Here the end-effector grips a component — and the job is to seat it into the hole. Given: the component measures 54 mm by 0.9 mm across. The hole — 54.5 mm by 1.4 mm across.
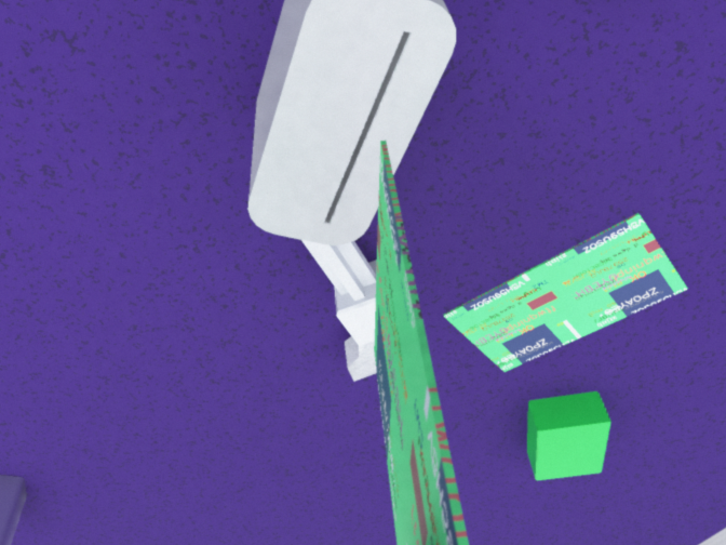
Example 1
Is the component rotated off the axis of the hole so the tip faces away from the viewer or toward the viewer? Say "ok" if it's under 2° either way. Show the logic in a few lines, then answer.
If it were straight, the component would be seen about 45° from end-on
It's seen about 44° from end-on
Its tail end leans 45 - 44 = 1° toward the viewer, so its tip points away from the viewer
So: ok
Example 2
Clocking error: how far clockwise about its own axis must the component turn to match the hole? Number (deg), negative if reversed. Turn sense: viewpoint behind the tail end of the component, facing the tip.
20
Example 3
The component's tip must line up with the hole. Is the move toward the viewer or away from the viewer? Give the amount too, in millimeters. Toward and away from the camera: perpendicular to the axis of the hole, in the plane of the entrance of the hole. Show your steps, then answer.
Tip at (378, 260), hole at (362, 139)
Gap along the axis ≈ 40.2 mm
Pushed straight in, it lands at (360, 143)
Its miss has a component of 4.2 px away from the viewer
Scale that way ≈ 3.53 px/mm
Offset = 4.2 / 3.53 = 1.2 mm
So: Toward, 1.2 mm
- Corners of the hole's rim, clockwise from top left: (402, 35), (408, 37), (330, 221), (325, 220)
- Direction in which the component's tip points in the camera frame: [-0.02, -0.66, 0.75]
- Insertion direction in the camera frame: [-0.02, -0.66, 0.75]
